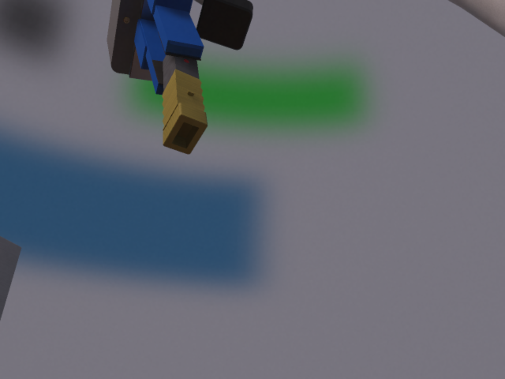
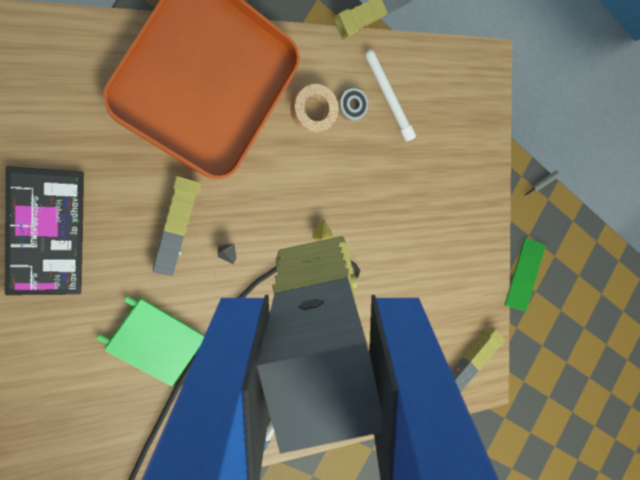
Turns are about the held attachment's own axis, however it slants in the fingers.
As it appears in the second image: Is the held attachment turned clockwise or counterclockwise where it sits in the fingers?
Counterclockwise
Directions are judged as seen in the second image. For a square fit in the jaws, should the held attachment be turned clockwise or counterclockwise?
Clockwise
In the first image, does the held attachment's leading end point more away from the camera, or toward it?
Toward
